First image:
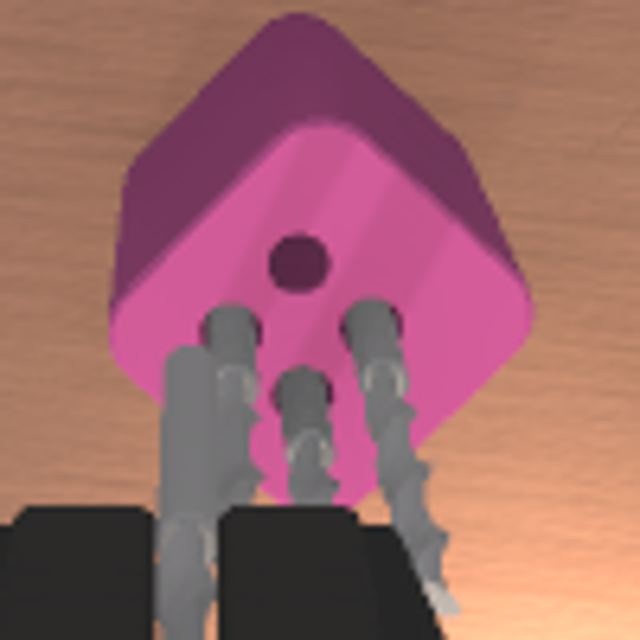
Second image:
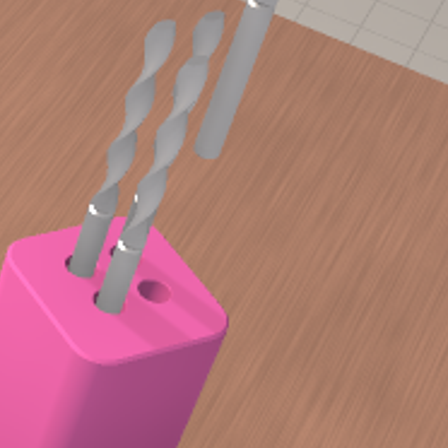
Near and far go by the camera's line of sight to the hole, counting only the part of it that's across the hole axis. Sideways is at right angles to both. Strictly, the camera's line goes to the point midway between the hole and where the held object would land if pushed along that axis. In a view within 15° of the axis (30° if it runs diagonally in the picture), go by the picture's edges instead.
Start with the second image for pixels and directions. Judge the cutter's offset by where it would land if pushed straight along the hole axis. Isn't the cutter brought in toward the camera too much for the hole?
No
